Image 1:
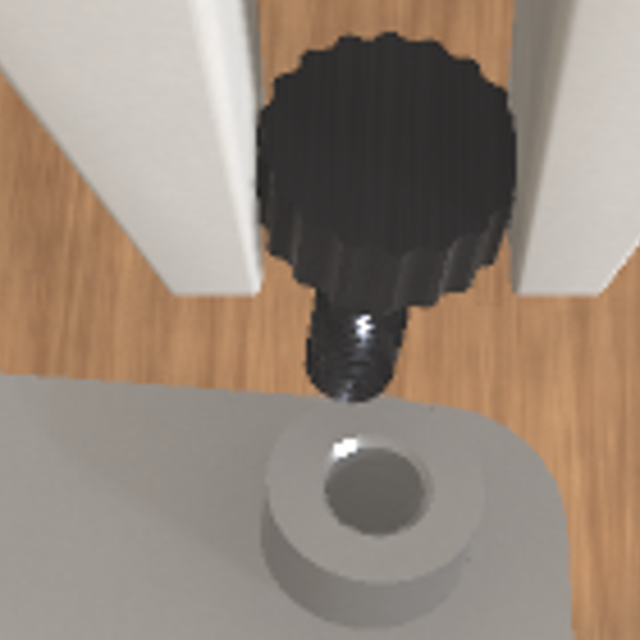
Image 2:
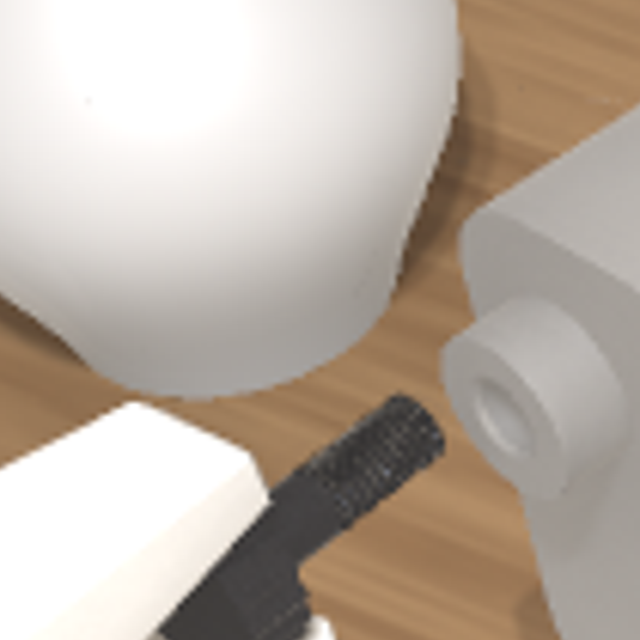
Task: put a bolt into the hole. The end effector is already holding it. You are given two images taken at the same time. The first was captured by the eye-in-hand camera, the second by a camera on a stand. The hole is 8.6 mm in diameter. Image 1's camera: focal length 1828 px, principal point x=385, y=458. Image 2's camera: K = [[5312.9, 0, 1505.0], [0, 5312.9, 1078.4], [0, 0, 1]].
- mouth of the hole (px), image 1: x=375, y=485
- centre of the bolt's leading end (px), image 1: x=350, y=365
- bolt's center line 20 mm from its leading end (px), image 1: x=374, y=237
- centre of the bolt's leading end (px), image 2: x=418, y=424
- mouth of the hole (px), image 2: x=503, y=418
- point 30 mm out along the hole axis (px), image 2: x=271, y=574
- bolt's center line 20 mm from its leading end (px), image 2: x=277, y=533
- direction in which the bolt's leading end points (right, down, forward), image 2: [0.60, -0.61, 0.52]
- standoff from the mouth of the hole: 4.1 mm
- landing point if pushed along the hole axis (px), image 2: x=448, y=404
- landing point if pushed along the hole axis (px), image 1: x=345, y=391

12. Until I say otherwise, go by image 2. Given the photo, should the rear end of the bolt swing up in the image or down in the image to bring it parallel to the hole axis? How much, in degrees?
3.5 degrees up

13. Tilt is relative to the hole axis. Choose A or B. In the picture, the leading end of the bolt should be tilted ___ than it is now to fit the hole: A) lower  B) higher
A

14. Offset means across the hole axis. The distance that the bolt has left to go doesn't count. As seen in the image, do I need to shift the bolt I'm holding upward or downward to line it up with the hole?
downward

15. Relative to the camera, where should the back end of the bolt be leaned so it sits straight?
Away from the camera

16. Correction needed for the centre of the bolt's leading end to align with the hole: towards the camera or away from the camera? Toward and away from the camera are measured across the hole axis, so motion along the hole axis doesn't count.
towards

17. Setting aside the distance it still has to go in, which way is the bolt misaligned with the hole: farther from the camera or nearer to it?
Farther
